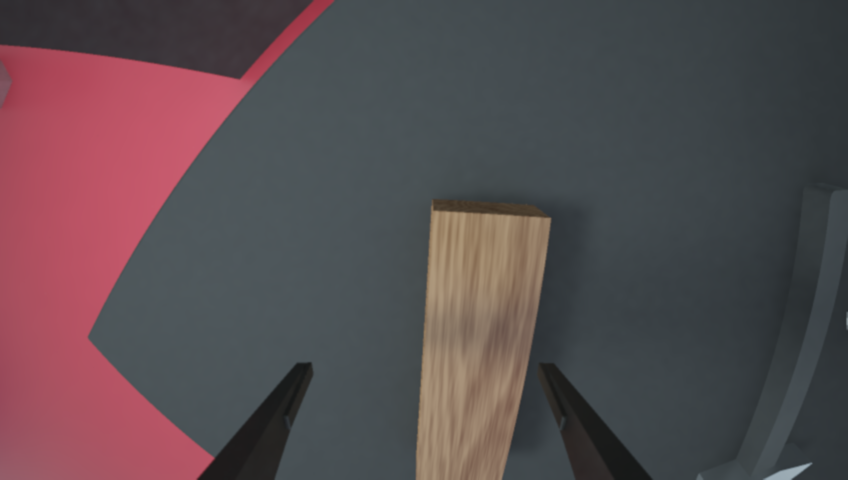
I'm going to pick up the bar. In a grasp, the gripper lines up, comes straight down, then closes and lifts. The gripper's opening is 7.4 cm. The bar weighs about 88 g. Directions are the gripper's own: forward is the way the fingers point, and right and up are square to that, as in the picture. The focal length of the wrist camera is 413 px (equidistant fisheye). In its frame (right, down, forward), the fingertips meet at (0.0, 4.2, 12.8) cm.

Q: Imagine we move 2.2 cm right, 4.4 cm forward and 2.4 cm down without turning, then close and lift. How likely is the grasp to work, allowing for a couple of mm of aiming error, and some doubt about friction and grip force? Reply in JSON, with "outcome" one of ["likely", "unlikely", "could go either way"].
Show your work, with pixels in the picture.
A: Open fingertips: (391, 360) and (554, 356)
Their height above the table: 1.1 cm
Way in: clear.
The fingers overlap it by 1.4 cm from their tips.
Width at the pads: 4.2 cm
Once gripped, the pads press on it head-on.
Weight: about 88 g
Center of mass: (472, 360), 0.1 cm horizontally from the middle of where it's gripped
The pads can hold that.
Answer: {"outcome": "likely"}
